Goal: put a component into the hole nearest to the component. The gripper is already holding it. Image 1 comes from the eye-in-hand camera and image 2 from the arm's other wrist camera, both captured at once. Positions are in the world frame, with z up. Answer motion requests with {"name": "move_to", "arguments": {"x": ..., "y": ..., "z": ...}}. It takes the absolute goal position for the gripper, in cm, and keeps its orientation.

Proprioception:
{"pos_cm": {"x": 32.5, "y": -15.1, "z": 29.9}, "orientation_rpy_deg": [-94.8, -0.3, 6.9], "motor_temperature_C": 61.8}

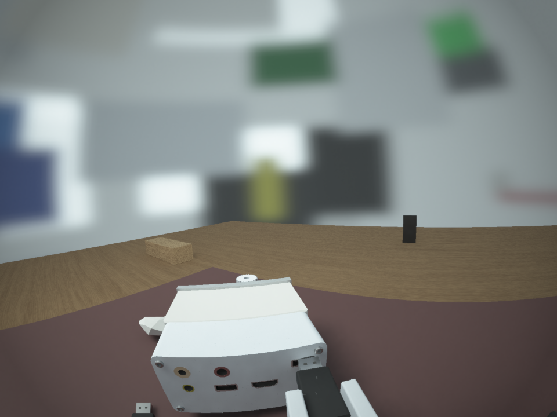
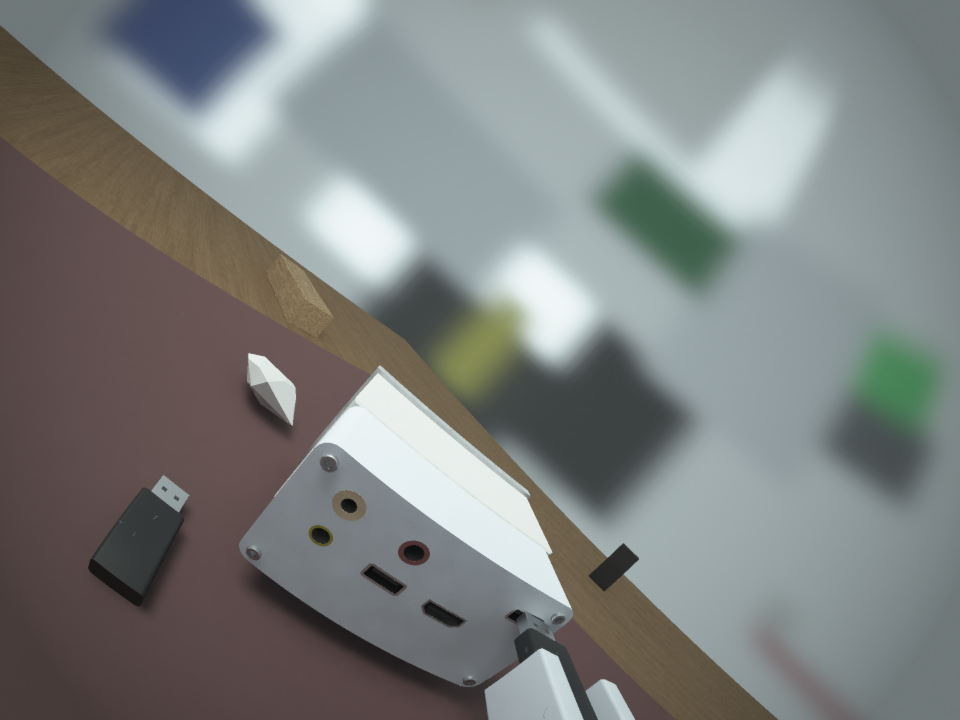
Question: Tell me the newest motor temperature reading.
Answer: 61.8 C
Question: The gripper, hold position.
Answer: {"name": "move_to", "arguments": {"x": 32.5, "y": -15.1, "z": 29.9}}
